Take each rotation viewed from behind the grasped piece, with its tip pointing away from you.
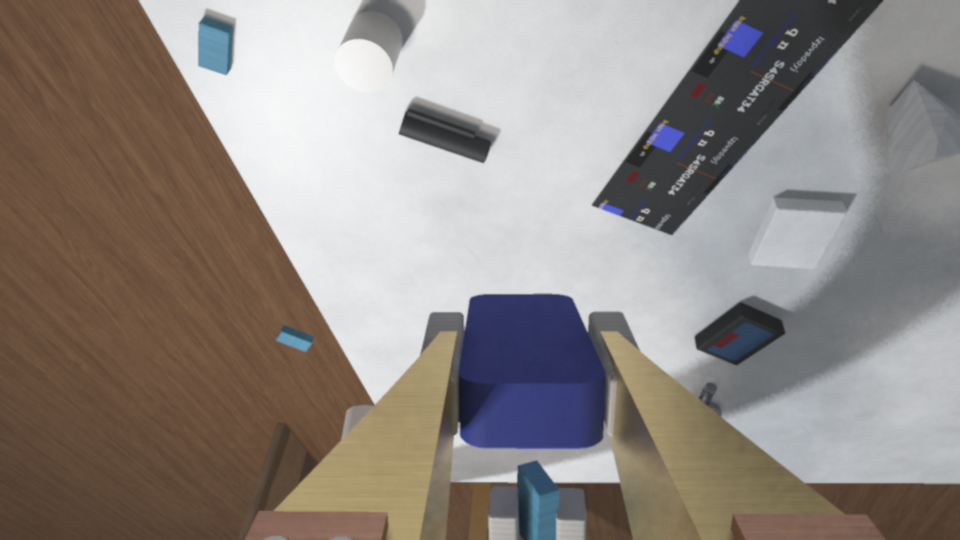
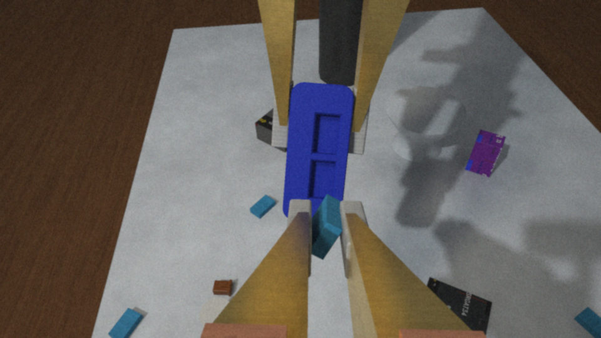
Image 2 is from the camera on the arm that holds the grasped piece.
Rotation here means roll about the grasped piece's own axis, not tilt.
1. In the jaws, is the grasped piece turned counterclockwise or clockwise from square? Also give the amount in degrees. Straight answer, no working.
clockwise, 28°
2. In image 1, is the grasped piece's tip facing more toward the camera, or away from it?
toward
